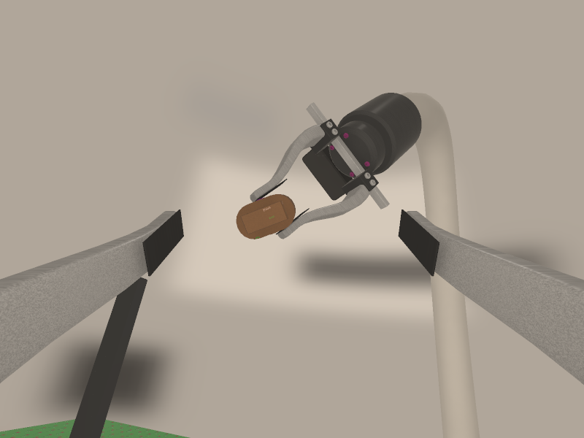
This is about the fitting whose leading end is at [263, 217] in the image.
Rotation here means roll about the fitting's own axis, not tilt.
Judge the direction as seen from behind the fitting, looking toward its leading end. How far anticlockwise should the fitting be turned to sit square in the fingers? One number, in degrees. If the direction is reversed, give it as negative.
-16
